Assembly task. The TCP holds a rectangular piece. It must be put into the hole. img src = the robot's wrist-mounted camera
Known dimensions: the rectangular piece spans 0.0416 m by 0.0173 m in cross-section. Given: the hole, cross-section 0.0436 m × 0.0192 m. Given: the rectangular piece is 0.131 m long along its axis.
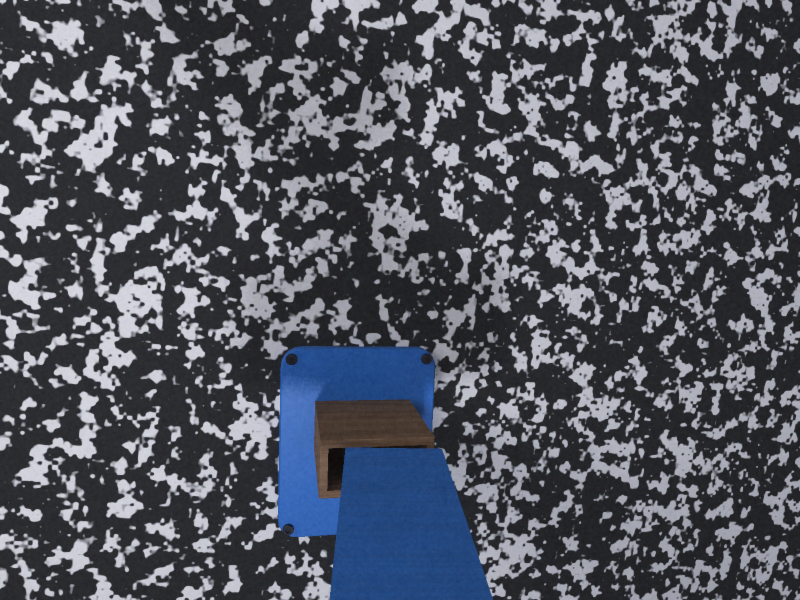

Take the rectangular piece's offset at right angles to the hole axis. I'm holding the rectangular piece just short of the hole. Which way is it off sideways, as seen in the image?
Right.
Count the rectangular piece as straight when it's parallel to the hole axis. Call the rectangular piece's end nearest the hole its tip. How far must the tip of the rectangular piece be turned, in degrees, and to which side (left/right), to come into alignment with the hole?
6.9 degrees, left
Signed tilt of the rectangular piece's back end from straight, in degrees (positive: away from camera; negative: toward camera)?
-2.8°
